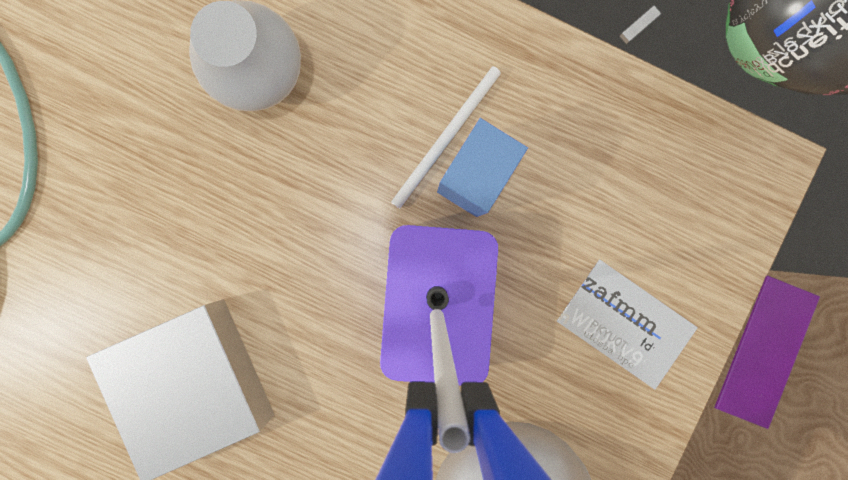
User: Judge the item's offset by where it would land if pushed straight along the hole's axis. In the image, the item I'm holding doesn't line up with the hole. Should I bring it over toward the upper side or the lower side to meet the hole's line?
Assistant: upper

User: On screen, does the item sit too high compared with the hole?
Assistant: No

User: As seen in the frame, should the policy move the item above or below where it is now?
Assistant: Above

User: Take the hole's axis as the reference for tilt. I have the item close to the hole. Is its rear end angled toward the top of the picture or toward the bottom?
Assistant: Bottom

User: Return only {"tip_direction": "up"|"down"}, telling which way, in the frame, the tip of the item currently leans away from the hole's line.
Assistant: {"tip_direction": "up"}
